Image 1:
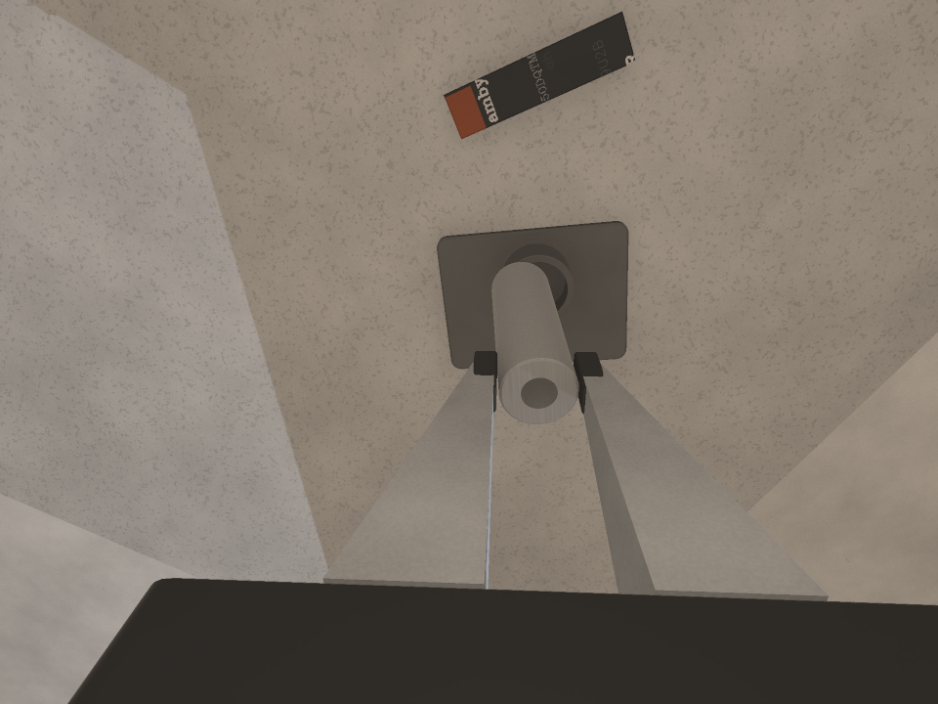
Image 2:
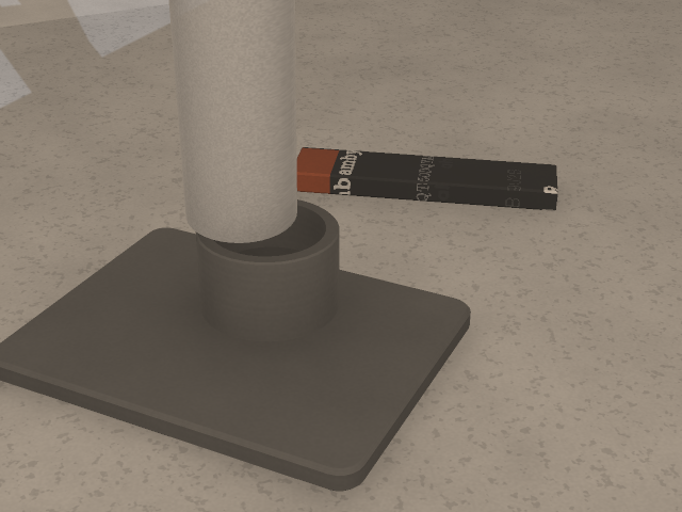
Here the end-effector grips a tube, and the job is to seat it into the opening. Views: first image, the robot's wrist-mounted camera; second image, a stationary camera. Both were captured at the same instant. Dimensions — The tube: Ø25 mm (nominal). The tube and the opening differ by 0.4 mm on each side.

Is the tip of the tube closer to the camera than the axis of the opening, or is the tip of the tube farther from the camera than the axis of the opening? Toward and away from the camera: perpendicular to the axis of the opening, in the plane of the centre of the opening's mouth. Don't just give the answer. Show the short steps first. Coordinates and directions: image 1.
Image 1: tip at x=520, y=289, opening at x=538, y=290
Image 2: tip at x=241, y=212, opening at x=267, y=227
Let g be the gap along the axis, d the offset away from image 1's camera, and s the offset to the right in image 1
s ≈ -7.6 mm
In image 1 it looks -2.1 mm out along the axis: 0.33 g + 0.94 d + 0.04 s = -2.1
In image 2 it looks 3.7 mm out along the axis: 0.88 g - 0.42 d - 0.21 s = 3.7
Solving: g = 1.3 mm, d = -2.4 mm
So: closer
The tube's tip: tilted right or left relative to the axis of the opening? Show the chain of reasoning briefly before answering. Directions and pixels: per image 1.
Tip at x=520, y=289
50 mm back along its center line: x=530, y=344
If it were straight, that would be at x=523, y=334
The difference has a component of 5.5 px right
At about 2.81 px/mm, that's 5.5 / 2.81 = 2.0 mm
Its back end leans asin(2.0 / 50) = 2° that way, so its tip points left
So: left
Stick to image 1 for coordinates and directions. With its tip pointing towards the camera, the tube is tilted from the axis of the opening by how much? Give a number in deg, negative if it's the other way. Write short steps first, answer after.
If it were straight, the tube would be seen about 19° from end-on
It's seen about 24° from end-on
Its back end leans 24 - 19 = 5° farther from the camera, so its tip points closer to the camera
So: +5
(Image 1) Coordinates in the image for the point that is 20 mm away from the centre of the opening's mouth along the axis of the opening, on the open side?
x=540, y=306
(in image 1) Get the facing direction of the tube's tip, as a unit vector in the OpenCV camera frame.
[0.01, -0.50, 0.87]
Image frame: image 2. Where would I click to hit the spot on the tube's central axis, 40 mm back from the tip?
x=234, y=46
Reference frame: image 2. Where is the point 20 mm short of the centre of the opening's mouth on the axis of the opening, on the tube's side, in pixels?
x=265, y=144
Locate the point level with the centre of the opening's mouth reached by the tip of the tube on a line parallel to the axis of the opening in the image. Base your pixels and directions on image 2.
x=241, y=217
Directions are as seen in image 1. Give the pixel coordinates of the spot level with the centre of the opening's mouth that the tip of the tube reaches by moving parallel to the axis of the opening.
x=520, y=288
